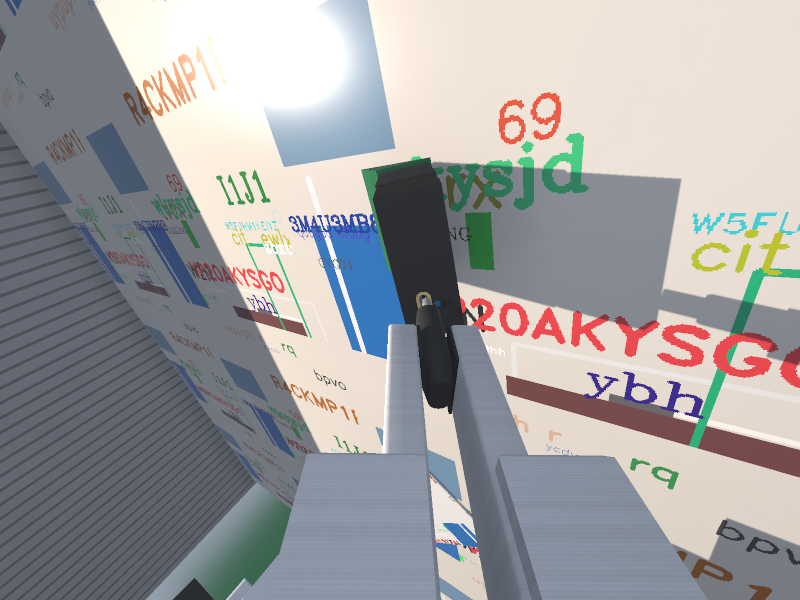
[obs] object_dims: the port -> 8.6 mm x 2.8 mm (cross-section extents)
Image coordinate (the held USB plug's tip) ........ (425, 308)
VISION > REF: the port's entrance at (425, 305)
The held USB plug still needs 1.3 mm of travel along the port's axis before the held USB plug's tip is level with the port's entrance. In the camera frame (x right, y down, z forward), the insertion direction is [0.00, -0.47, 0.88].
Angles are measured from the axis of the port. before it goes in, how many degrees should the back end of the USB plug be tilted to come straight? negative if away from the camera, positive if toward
+2°
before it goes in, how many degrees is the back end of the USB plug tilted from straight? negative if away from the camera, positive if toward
-2°
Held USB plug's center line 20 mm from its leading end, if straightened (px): (431, 344)
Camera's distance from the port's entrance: 10.8 cm
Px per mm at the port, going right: 3.0
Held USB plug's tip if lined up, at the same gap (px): (425, 307)
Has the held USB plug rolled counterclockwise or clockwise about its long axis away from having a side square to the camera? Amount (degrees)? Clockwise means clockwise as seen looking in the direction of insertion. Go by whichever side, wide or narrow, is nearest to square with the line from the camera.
11° clockwise
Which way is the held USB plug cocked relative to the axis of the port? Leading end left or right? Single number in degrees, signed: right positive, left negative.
0
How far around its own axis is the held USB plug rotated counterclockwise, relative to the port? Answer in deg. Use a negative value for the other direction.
-14
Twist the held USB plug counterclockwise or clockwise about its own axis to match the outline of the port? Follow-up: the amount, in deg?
14° counterclockwise
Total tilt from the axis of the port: 2°
